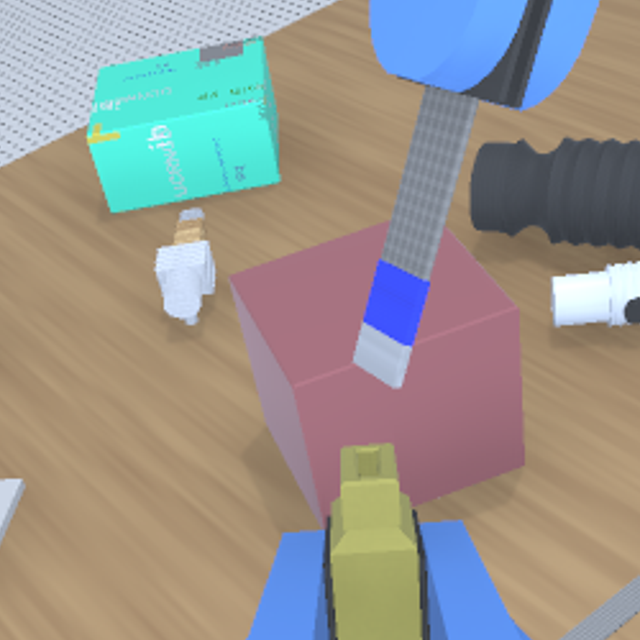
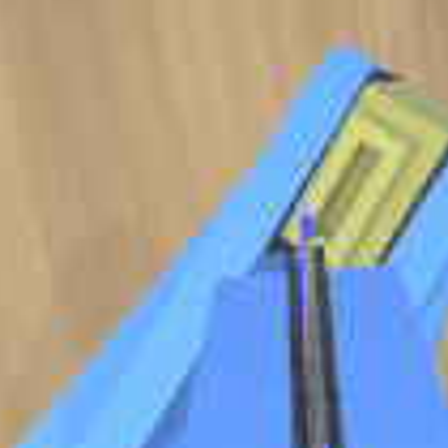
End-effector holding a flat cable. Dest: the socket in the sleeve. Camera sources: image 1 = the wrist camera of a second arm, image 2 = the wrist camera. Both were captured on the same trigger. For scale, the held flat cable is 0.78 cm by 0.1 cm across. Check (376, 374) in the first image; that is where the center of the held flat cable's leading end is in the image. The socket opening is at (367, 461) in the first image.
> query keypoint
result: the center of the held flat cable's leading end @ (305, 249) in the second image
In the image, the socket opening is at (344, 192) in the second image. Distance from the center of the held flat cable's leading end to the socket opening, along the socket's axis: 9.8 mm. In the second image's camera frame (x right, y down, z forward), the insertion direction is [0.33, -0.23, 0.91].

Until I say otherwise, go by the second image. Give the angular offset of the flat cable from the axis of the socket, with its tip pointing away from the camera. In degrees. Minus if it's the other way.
13

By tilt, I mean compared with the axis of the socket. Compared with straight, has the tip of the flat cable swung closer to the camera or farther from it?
farther

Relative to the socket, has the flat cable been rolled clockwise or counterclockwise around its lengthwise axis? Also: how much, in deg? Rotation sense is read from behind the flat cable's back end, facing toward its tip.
29° counterclockwise

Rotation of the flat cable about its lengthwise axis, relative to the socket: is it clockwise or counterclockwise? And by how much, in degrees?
29° counterclockwise

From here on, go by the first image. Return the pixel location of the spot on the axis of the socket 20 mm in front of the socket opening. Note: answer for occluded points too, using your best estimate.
(354, 260)

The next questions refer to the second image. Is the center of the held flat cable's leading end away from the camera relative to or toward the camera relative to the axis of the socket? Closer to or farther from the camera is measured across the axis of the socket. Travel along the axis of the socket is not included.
away

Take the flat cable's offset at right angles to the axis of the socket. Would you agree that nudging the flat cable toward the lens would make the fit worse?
No

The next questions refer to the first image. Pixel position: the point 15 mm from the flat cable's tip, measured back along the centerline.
(419, 214)

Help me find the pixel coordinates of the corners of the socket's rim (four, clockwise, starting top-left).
(357, 449), (376, 448), (379, 474), (358, 476)

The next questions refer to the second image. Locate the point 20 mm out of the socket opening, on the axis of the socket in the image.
(279, 213)

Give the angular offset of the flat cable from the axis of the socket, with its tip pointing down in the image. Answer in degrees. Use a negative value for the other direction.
-14

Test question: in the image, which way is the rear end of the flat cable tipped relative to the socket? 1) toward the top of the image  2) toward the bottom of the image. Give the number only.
2

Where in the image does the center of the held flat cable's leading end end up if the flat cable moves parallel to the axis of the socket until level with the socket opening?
(335, 237)

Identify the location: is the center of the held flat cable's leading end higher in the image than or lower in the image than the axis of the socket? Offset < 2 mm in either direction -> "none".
lower

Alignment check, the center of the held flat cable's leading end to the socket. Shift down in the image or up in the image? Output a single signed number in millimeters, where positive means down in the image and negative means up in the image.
-3.4

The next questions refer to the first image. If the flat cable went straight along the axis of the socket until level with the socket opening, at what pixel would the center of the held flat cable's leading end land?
(381, 472)

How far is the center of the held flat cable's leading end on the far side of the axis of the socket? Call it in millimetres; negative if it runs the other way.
-3.7

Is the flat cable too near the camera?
Yes
